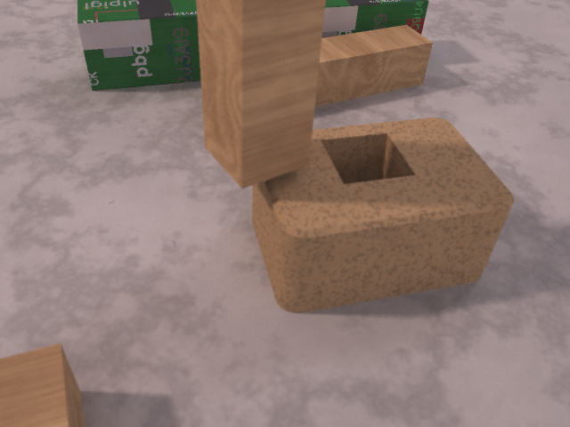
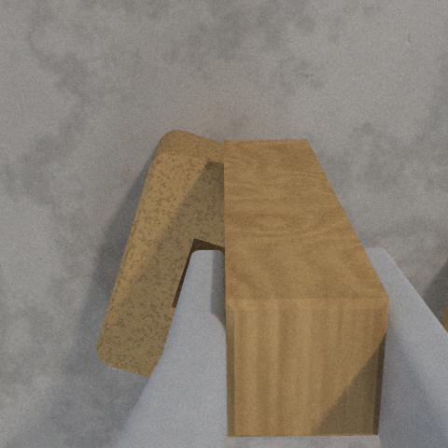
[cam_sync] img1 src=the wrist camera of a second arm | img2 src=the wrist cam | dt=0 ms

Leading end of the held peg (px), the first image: (256, 159)
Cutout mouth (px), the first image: (366, 157)
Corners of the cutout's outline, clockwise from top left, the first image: (320, 140), (386, 133), (415, 175), (343, 184)
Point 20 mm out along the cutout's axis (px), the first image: (376, 104)
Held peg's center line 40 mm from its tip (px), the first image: (258, 37)
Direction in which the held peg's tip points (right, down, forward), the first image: [-0.05, 0.74, 0.67]
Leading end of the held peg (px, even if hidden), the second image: (264, 179)
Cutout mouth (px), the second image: (219, 284)
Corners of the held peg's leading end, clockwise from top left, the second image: (227, 143), (302, 142), (300, 213), (228, 214)
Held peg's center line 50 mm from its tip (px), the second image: (276, 235)
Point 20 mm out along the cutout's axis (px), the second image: (219, 311)
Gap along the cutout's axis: 3 mm
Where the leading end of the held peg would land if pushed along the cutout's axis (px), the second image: (264, 176)
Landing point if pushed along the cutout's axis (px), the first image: (256, 166)
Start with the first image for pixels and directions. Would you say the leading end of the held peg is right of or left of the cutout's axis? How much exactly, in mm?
Left, 35 mm
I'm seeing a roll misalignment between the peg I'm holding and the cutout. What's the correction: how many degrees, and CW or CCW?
19° CW
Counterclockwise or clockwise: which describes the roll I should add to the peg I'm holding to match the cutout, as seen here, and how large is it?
Clockwise, 19°.
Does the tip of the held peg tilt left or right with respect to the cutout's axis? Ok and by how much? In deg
0 degrees
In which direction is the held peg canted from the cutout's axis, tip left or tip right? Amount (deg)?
0 degrees
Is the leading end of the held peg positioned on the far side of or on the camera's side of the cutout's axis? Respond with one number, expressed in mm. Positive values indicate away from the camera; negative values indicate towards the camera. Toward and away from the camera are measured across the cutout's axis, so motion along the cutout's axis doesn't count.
-11
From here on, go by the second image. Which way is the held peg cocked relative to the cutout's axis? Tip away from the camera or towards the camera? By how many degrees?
0 degrees
